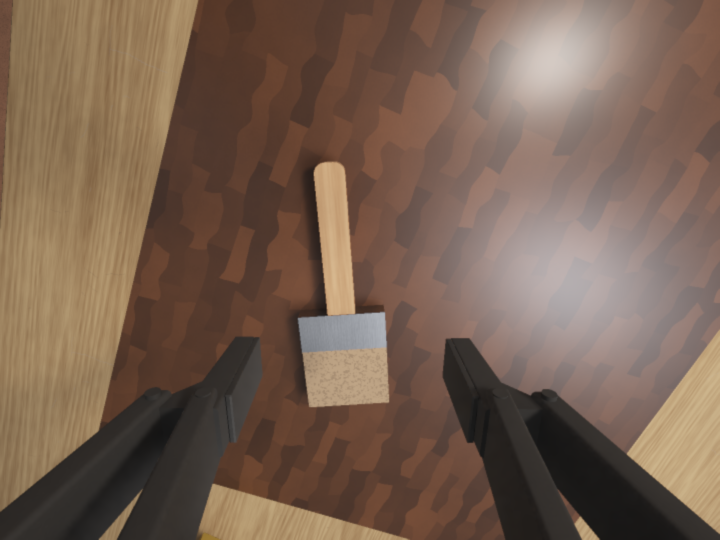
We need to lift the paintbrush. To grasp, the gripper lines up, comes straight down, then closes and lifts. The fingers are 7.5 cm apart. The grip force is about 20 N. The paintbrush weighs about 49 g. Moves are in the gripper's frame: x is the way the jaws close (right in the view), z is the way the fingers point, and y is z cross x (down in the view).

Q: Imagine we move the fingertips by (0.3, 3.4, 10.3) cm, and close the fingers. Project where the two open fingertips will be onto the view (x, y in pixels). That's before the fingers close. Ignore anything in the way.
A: (303, 322) and (411, 323)

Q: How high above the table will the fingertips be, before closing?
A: 0.4 cm

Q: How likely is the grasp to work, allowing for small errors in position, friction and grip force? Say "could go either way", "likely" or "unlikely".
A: could go either way
